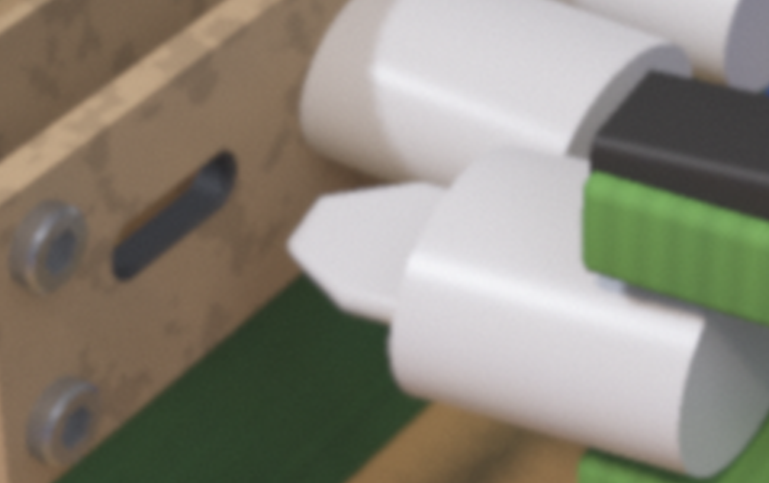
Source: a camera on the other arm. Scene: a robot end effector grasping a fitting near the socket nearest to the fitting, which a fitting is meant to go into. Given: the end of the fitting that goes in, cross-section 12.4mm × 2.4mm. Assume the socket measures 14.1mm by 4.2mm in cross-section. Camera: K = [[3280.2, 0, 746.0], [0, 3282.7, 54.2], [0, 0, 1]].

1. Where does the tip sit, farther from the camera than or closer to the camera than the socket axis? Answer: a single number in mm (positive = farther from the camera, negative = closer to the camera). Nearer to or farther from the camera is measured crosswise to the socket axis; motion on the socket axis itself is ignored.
3
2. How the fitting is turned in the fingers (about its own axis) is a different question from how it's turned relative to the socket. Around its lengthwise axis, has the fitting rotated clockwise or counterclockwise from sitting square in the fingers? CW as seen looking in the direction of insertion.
counterclockwise
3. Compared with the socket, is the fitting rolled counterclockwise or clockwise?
counterclockwise
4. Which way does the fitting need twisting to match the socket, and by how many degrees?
Clockwise, 15°
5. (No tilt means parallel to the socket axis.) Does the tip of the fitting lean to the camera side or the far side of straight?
It leans to the far side, by 3°.
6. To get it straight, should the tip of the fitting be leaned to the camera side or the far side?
Lean it 3° to the camera side.
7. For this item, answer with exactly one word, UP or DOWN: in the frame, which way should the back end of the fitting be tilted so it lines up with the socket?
DOWN
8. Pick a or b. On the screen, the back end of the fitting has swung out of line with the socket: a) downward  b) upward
b
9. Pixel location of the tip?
[306, 224]
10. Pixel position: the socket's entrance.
[175, 215]
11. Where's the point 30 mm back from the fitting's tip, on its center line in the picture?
[655, 318]
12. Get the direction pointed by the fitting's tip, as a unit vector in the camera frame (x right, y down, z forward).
[-0.88, -0.20, 0.42]
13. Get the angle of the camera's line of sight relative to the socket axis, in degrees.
58 degrees
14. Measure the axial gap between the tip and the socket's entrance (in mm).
9 mm
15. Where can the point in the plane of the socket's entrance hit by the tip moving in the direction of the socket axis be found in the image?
[211, 186]
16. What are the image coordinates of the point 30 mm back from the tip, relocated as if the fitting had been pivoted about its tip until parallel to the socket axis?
[648, 361]
